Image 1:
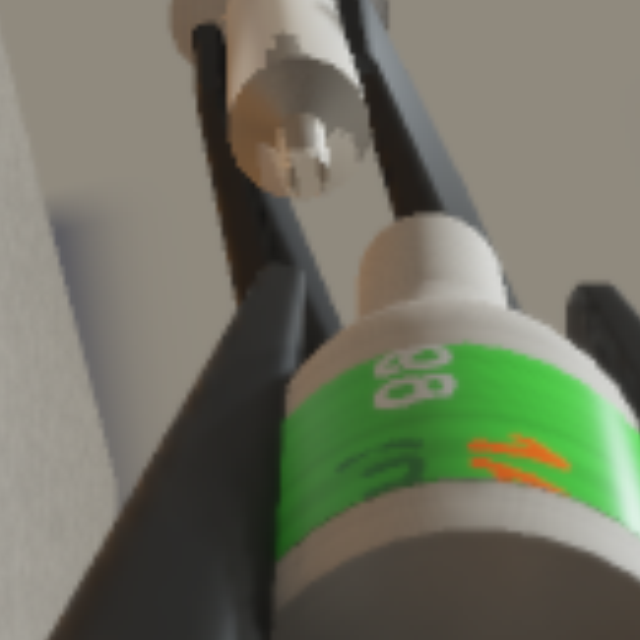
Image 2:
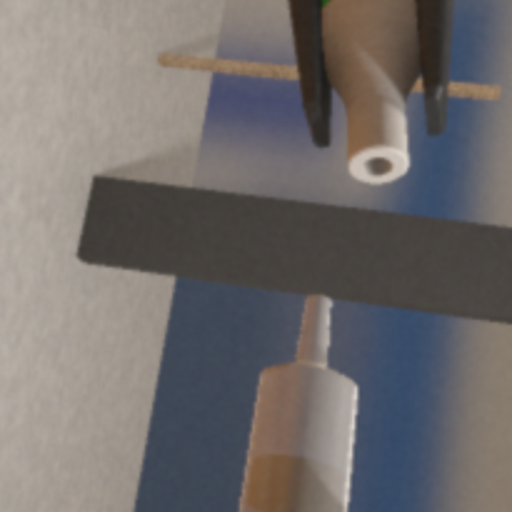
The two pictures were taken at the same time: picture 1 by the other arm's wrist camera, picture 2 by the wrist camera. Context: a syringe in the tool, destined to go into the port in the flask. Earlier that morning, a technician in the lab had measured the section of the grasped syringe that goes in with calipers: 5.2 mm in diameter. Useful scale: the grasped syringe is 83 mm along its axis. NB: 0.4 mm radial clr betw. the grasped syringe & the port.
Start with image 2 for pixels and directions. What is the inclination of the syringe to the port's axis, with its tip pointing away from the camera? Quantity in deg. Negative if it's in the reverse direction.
0
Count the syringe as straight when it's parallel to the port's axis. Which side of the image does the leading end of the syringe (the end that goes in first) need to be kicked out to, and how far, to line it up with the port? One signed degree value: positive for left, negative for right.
6°
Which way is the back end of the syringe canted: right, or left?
It's canted left.
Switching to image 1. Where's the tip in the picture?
(308, 176)
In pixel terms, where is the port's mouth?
(429, 283)
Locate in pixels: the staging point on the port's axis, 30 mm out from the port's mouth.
(416, 158)
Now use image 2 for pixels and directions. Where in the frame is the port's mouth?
(377, 166)
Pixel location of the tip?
(318, 300)
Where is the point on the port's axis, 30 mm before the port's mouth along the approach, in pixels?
(383, 304)
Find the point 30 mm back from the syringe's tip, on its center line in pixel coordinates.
(297, 473)
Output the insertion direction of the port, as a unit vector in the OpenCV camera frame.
[0.09, -0.83, 0.56]
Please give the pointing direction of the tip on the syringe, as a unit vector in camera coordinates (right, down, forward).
[0.18, -0.83, 0.53]
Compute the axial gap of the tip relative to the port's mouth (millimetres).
30 mm
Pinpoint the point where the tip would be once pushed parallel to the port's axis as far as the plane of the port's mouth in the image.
(320, 165)
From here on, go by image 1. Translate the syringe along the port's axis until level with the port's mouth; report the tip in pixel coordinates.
(295, 303)
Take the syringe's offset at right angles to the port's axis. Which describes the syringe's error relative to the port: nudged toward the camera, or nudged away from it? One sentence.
It's nudged away from the camera.
